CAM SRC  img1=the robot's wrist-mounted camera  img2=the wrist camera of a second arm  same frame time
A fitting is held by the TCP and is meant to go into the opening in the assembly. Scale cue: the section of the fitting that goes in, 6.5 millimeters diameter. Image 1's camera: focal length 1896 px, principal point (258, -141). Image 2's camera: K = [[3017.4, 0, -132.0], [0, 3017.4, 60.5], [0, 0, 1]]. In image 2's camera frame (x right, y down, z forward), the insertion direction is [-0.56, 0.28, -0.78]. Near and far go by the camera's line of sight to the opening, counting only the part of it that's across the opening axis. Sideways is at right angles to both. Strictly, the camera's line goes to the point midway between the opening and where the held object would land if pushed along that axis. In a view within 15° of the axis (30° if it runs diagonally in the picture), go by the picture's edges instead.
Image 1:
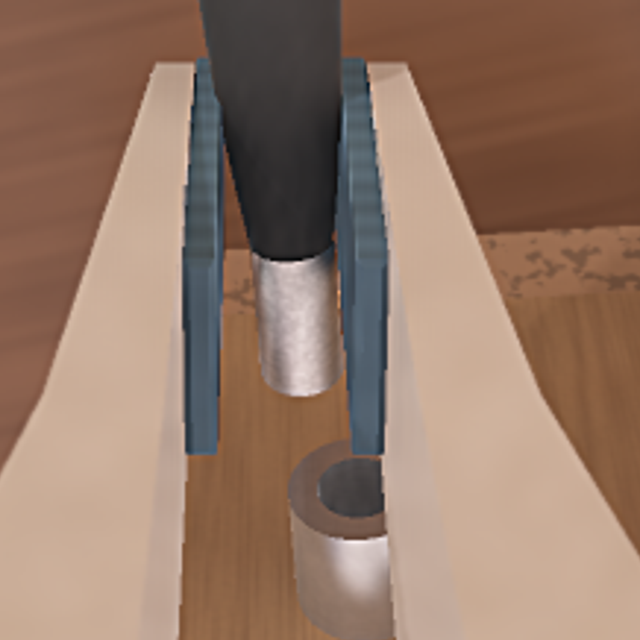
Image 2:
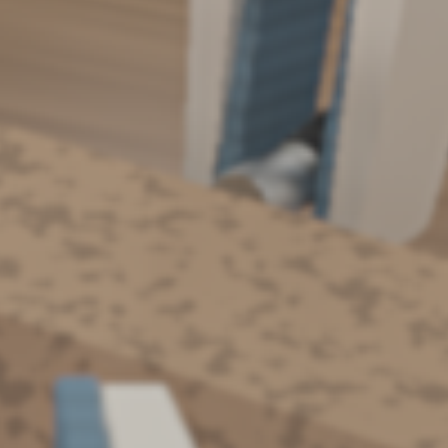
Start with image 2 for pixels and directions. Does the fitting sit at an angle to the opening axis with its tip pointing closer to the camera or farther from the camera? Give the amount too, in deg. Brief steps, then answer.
Tip at (237, 205)
10 mm back along its center line: (285, 181)
If it were straight, that would be at (286, 172)
The difference has a component of 6.0 px farther from the camera
At about 8.78 px/mm, that's 6.0 / 8.78 = 0.7 mm
Its rear end leans asin(0.7 / 10) = 4° that way, so its tip points closer to the camera
=> 4° closer

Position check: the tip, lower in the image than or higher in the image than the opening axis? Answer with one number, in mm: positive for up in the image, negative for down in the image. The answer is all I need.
2.4

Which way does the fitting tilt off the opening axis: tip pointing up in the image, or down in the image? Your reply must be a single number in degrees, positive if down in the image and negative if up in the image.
-4

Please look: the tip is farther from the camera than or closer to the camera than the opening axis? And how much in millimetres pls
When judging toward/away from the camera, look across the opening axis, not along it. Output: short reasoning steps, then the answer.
Image 2: tip at (237, 205), opening at (213, 253)
Image 1: tip at (302, 372), opening at (358, 487)
Let g be the gap along the axis, d the offset away from image 2's camera, and s the offset downward in image 2
s ≈ -2.4 mm
In image 2 it looks 4.4 mm out along the axis: 0.57 g - 0.82 d - 0.01 s = 4.4
In image 1 it looks 8.8 mm out along the axis: 0.73 g + 0.5 d + 0.47 s = 8.8
Solving: g = 11.7 mm, d = 2.8 mm
=> 2.8 mm farther
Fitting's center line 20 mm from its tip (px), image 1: (283, 147)
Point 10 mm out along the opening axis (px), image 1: (351, 390)
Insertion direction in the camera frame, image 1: [0.08, 0.91, 0.42]
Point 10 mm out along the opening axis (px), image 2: (265, 217)
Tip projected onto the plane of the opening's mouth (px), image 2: (177, 246)
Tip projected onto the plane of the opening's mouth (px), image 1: (312, 486)

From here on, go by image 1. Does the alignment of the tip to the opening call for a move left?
No

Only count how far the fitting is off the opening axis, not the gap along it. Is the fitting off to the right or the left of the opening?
It's off to the left.
